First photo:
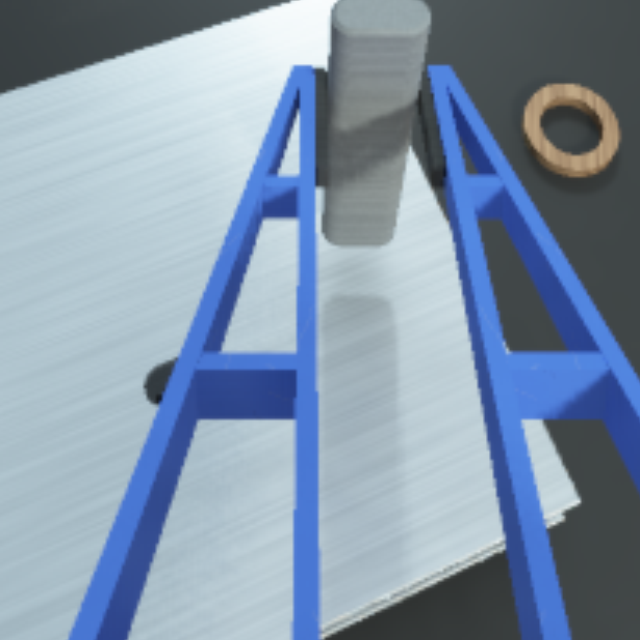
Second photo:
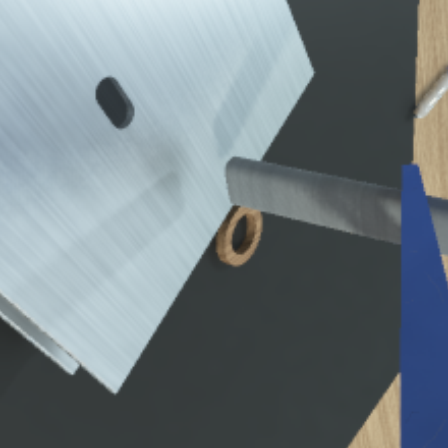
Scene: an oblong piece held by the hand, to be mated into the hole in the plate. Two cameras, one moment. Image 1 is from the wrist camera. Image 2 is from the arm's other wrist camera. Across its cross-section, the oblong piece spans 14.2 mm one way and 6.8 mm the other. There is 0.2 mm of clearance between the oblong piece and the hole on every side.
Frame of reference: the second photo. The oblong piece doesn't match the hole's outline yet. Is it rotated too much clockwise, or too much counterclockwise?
It's rotated too much clockwise.
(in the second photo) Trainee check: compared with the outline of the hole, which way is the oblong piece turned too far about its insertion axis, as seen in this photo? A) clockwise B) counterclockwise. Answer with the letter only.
A
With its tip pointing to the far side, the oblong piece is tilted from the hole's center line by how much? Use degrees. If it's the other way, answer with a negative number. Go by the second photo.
-0.5
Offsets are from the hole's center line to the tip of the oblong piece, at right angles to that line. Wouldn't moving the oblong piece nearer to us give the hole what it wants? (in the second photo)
Yes
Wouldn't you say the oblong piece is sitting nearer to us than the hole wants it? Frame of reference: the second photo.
No
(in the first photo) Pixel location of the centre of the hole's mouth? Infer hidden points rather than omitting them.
(183, 376)
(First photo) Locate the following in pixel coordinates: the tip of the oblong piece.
(358, 230)
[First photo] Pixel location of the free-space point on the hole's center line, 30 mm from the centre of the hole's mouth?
(166, 323)
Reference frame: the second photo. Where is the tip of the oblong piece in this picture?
(232, 179)
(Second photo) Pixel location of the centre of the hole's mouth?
(115, 103)
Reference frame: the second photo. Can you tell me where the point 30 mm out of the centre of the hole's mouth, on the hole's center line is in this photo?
(218, 121)
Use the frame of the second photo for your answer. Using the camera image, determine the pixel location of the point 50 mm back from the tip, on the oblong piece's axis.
(401, 217)
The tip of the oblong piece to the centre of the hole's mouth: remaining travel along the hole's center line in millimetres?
10.5 mm
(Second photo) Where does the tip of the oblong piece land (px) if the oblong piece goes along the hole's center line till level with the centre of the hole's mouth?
(202, 173)
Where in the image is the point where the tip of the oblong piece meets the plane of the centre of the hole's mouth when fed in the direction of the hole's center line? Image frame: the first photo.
(356, 250)
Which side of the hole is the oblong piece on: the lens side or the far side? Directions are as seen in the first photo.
the far side
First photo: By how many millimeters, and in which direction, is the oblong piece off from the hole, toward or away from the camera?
19.5 mm away from the camera
